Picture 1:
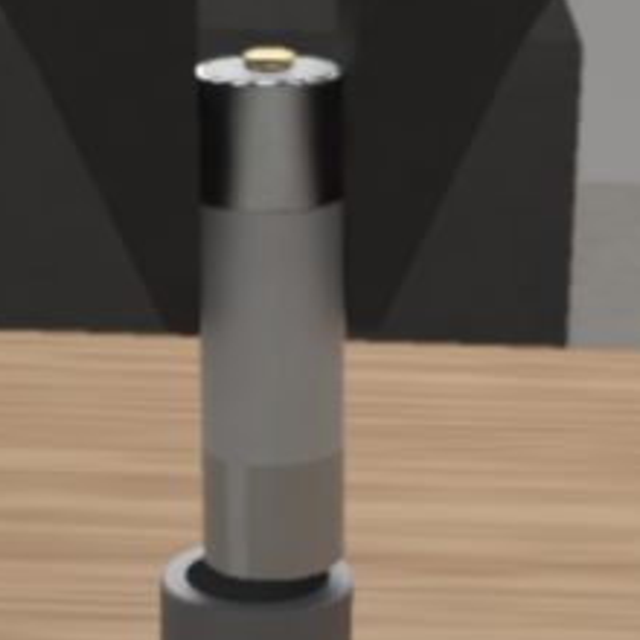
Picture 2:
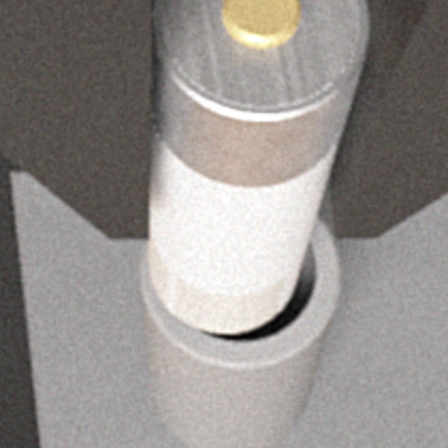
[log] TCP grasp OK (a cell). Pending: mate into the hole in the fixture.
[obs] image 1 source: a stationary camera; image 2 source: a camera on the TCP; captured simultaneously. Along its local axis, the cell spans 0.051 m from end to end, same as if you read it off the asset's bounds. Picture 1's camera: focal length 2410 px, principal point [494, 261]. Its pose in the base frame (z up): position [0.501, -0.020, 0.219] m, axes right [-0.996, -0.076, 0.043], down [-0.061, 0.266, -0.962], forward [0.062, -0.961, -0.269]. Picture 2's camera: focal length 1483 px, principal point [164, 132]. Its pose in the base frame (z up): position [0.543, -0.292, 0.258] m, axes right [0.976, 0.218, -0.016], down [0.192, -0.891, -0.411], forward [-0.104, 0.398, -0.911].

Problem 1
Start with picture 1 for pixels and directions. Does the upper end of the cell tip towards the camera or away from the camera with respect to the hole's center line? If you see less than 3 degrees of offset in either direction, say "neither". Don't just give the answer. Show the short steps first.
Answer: If it were straight, the cell would be seen about 67° from end-on
It's seen about 68° from end-on
Its upper end leans 68 - 67 = 1° away from the camera, so its tip points towards the camera
Answer: neither
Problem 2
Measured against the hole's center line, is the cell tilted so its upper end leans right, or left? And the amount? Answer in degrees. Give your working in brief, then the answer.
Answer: Tip at [274, 555]
50 mm back along its center line: [268, 68]
If it were straight, that would be at [283, 69]
The difference has a component of 15.0 px left
At about 10.49 px/mm, that's 15.0 / 10.49 = 1.4 mm
Its upper end leans asin(1.4 / 50) = 2° that way, so its tip points right
Answer: 2 degrees left
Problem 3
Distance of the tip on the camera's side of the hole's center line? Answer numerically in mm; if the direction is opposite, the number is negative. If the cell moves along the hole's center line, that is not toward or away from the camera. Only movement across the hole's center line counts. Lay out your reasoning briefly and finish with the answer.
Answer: Picture 1: tip at [274, 555], hole at [257, 574]
Picture 2: tip at [223, 261], hole at [240, 268]
Let g be the gap along the axis, d the offset away from picture 1's camera, and s the offset to the right in picture 1
s ≈ 1.7 mm
In picture 1 it looks 1.8 mm out along the axis: 0.92 g + 0.39 d = 1.8
In picture 2 it looks 0.5 mm out along the axis: 0.33 g - 0.94 d - 0.05 s = 0.5
Solving: g = 1.9 mm, d = 0.1 mm
Answer: -0.1
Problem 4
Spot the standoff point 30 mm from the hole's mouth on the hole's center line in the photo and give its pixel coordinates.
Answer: [262, 290]
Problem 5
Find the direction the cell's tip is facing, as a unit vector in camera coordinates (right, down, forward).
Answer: [-0.01, 0.97, 0.26]
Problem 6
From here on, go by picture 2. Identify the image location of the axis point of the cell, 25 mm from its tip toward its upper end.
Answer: [238, 162]
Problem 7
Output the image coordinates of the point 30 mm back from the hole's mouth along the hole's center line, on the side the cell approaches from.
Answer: [252, 142]
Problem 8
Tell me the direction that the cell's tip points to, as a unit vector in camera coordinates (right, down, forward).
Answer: [-0.01, 0.40, 0.92]
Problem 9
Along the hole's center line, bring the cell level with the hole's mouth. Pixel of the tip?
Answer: [223, 268]
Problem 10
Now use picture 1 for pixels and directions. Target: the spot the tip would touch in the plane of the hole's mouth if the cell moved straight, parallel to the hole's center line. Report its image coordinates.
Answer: [273, 574]
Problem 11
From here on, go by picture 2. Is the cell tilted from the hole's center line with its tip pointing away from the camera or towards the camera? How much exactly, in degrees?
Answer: 1 degree away
